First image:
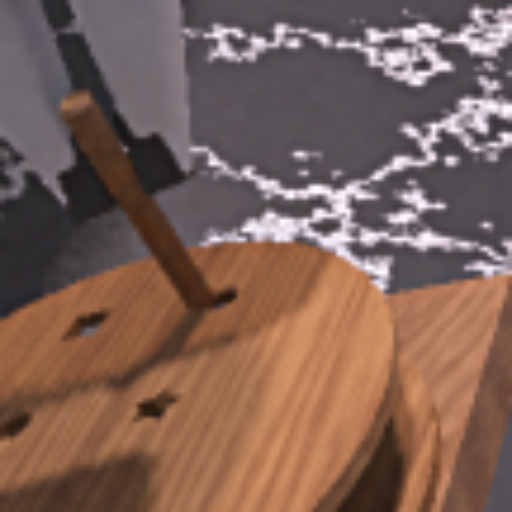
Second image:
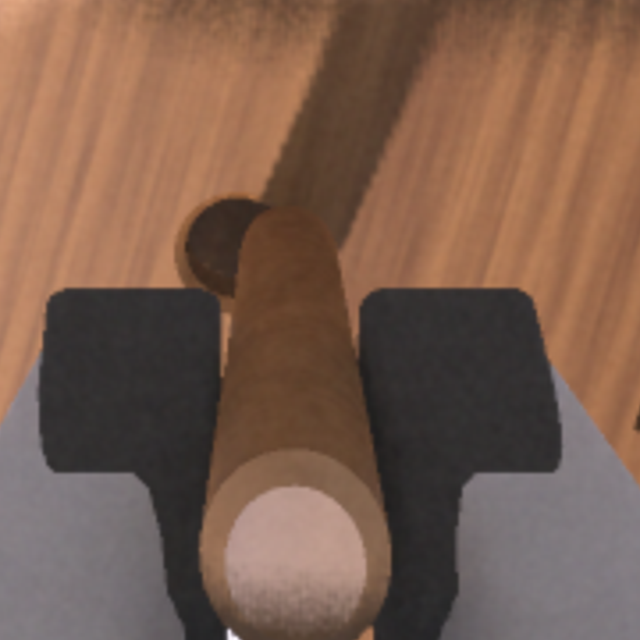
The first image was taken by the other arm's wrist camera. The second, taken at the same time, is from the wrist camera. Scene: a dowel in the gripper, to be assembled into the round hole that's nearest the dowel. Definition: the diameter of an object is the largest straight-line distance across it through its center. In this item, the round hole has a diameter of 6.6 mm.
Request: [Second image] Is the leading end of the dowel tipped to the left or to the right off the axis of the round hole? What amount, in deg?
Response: right, 1 deg

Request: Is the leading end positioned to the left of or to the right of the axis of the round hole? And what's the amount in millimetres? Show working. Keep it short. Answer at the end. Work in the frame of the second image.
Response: Leading end at [288, 254], round hole at [238, 253]
Gap along the axis ≈ 0.9 mm
Pushed straight in, it lands at [288, 247]
Its miss has a component of 50.2 px to the right
Scale that way ≈ 16.06 px/mm
Offset = 50.2 / 16.06 = 3.1 mm
Answer: right, 3.1 mm

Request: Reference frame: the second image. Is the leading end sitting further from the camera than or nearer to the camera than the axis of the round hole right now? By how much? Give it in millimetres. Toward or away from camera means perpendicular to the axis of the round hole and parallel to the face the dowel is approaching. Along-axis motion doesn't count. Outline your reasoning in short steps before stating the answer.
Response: The second image: leading end at [288, 254], round hole at [238, 253]
The first image: leading end at [201, 301], round hole at [218, 299]
Let g be the gap along the axis, d the offset away from the second image's camera, and s the offset to the right in the second image
s ≈ 3.1 mm
In the second image it looks 0.2 mm out along the axis: 0.47 g + 0.88 d - 0.03 s = 0.2
In the first image it looks 1.0 mm out along the axis: 0.91 g + 0.41 d + 0.11 s = 1.0
Solving: g = 0.8 mm, d = -0.1 mm
Answer: nearer, 0.1 mm

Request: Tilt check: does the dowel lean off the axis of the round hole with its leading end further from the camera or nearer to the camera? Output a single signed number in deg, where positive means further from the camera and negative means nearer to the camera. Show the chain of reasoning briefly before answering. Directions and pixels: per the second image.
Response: If it were straight, the dowel would be seen about 28° from end-on
It's seen about 9° from end-on
Its back end leans 28 - 9 = 19° nearer to the camera, so its leading end points further from the camera
Answer: 19
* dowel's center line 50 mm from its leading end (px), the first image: [80, 113]
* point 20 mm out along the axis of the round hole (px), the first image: [172, 209]
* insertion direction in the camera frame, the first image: [0.46, 0.83, 0.31]
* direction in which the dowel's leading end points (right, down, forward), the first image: [0.46, 0.66, 0.59]
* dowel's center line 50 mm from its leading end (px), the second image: [294, 529]
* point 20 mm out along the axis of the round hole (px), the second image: [245, 459]
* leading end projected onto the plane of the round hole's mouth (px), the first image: [203, 305]
